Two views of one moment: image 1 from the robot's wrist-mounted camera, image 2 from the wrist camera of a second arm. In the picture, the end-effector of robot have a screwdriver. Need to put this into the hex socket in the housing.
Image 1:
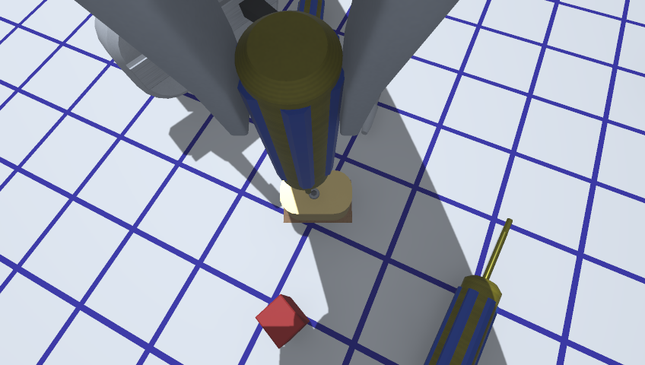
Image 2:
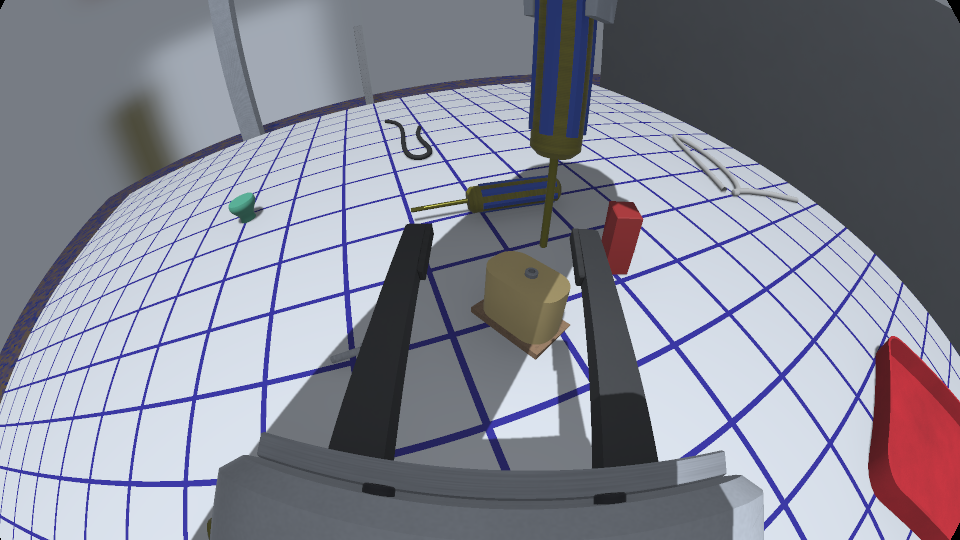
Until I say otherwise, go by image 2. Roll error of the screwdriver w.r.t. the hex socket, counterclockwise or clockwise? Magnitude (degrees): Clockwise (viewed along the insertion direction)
Can't tell exactly from this view: somewhere between 5° clockwise and 35° counterclockwise. A closer look or another angle would help.
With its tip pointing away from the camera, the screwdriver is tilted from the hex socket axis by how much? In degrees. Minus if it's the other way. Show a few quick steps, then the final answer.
If it were straight, the screwdriver would be seen about 58° from end-on
It's seen about 60° from end-on
Its tail end leans 60 - 58 = 2° away from the camera, so its tip points toward the camera
Answer: -2
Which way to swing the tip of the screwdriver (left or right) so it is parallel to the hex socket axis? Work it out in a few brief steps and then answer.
Tip at [543, 246]
50 mm back along its center line: [556, 140]
If it were straight, that would be at [559, 141]
The difference has a component of 3.6 px left
At about 2.5 px/mm, that's 3.6 / 2.5 = 1.4 mm
Its tail end leans asin(1.4 / 50) = 2° that way, so its tip points right
Answer: left
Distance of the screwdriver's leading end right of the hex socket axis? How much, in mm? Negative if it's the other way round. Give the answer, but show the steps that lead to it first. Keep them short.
Tip at [543, 246], hex socket at [531, 270]
Gap along the axis ≈ 14.5 mm
Pushed straight in, it lands at [538, 271]
Its miss has a component of 6.5 px right
Scale that way ≈ 2.04 px/mm
Offset = 6.5 / 2.04 = 3.2 mm
Answer: 3.2
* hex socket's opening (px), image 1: [313, 192]
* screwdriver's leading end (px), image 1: [308, 191]
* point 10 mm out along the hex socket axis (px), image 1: [313, 189]
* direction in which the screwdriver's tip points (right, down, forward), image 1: [0.00, 0.24, 0.97]
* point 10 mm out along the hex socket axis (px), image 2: [534, 254]
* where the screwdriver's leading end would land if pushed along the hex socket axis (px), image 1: [310, 196]
